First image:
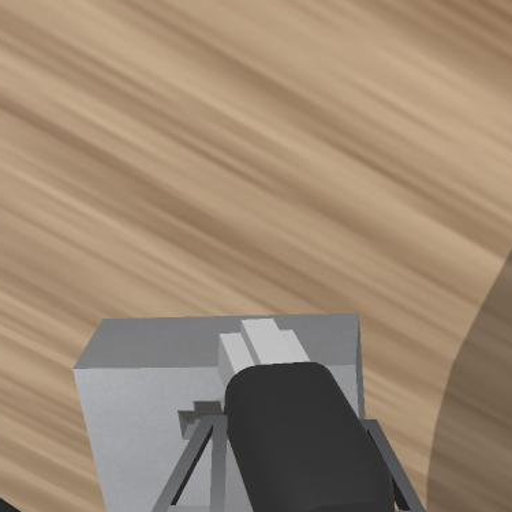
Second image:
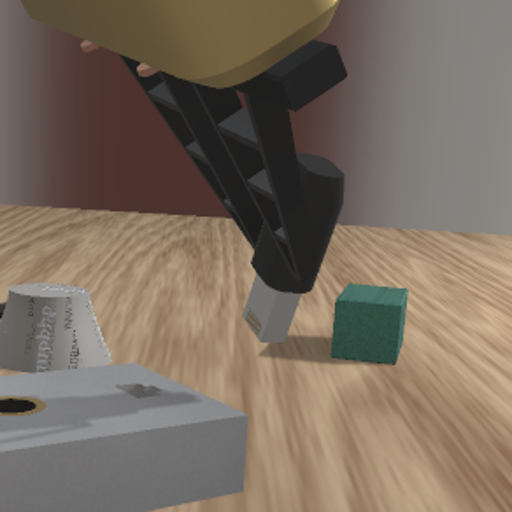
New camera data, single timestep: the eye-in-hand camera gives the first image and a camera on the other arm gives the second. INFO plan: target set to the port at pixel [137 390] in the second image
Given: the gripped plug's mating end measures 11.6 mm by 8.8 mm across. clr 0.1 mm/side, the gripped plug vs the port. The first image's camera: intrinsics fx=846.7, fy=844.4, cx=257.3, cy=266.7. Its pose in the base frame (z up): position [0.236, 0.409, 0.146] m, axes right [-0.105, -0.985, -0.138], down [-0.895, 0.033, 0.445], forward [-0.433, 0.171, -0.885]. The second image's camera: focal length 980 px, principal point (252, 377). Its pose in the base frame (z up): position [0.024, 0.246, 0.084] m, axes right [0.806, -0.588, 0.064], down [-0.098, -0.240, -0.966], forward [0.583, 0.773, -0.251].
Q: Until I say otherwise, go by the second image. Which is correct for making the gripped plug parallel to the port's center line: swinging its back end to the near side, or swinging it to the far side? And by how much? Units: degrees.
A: 17° to the far side

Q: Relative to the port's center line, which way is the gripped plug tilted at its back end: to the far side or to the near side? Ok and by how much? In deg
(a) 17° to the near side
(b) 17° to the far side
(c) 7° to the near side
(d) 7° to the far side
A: a

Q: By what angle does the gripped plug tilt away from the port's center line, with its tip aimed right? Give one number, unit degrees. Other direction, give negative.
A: -12

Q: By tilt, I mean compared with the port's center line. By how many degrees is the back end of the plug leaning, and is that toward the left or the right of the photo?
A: 12°, toward the right.

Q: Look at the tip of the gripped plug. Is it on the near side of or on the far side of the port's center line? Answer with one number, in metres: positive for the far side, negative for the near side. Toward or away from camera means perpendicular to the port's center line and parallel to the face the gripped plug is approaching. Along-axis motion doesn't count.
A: +0.0034

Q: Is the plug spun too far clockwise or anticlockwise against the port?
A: clockwise

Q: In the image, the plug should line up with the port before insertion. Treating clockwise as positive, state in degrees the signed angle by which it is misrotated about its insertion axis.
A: +9°

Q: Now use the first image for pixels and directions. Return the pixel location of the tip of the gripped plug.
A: (254, 349)

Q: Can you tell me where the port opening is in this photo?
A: (210, 425)

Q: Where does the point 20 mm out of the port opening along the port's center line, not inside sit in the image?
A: (188, 497)

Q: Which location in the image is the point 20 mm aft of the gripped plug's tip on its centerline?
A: (287, 420)

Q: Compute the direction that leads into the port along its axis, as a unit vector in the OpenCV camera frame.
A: [0.14, -0.44, 0.88]

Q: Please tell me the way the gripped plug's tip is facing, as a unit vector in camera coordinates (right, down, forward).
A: [-0.22, -0.39, 0.89]

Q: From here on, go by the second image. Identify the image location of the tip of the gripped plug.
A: (262, 330)

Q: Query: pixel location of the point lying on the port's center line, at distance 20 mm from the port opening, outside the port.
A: (140, 310)

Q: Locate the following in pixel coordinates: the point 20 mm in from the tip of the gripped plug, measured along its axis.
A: (287, 258)

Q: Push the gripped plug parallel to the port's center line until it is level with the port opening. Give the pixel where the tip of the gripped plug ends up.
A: (258, 392)

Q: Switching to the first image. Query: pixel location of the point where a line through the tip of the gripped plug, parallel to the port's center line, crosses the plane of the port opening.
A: (267, 300)

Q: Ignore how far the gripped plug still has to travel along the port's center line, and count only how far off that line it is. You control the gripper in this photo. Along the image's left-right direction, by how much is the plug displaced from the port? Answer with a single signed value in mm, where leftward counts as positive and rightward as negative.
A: -3.7 mm

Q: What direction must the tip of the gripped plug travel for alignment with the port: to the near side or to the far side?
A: far side

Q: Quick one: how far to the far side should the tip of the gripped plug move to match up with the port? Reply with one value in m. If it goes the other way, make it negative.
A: +0.0297

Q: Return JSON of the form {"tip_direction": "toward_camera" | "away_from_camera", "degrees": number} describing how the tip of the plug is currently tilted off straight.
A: {"tip_direction": "away_from_camera", "degrees": 8}

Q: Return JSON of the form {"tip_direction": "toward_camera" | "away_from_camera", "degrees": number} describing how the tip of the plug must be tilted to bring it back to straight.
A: {"tip_direction": "toward_camera", "degrees": 8}
